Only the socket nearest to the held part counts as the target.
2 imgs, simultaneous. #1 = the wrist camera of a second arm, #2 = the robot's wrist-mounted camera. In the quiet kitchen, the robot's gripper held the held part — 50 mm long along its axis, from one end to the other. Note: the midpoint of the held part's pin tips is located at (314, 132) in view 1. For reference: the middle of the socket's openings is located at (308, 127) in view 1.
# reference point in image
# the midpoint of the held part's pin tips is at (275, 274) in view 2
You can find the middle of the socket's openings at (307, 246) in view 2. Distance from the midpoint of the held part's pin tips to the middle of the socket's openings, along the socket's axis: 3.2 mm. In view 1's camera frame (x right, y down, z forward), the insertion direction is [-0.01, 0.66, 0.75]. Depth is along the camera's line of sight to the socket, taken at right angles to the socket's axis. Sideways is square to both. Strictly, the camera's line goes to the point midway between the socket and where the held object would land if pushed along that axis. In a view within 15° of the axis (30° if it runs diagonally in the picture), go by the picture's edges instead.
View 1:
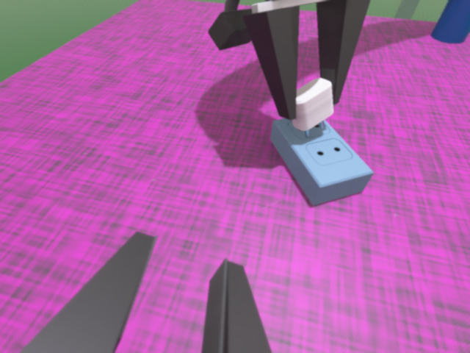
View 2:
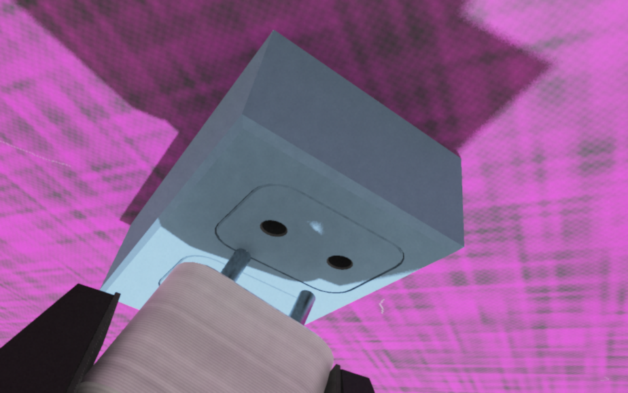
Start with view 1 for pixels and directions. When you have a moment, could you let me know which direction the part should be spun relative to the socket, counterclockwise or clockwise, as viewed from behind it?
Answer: Clockwise
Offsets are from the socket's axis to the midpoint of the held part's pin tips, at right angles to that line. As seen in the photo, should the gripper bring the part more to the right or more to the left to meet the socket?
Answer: It should bring it more to the left.
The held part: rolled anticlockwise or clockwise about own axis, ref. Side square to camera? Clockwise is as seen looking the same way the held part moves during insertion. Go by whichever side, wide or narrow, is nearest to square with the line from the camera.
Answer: Anticlockwise
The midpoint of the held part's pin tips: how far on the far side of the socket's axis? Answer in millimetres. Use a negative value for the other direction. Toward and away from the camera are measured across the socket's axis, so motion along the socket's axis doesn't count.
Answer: -10
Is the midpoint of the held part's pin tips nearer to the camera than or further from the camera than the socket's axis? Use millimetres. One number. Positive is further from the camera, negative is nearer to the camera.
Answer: -10
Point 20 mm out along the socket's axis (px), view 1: (313, 111)
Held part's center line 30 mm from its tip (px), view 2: (220, 372)
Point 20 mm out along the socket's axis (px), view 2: (291, 325)
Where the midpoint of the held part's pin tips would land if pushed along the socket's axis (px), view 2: (278, 263)
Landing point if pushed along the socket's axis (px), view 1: (314, 134)
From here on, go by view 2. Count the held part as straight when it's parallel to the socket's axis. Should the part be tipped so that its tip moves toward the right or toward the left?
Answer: Its tip should move toward the left.
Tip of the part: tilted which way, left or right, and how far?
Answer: 12° to the right
